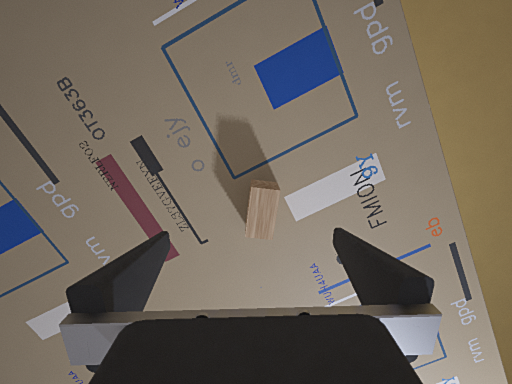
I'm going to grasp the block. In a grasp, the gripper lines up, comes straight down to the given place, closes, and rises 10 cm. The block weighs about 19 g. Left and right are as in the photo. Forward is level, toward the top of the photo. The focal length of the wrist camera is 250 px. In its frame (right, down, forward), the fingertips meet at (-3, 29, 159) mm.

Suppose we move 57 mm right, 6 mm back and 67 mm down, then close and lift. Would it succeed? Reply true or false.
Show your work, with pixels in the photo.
Open fingertips: (257, 209) and (371, 207)
Their height above the table: 18 mm
Way in: a finger hits the block at (256, 208).
Answer: false

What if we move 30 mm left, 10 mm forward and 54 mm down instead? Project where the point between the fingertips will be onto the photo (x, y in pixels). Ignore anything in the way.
(214, 197)

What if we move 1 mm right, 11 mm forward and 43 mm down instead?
(252, 200)

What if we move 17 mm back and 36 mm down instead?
(251, 235)

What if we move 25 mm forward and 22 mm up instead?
(252, 213)
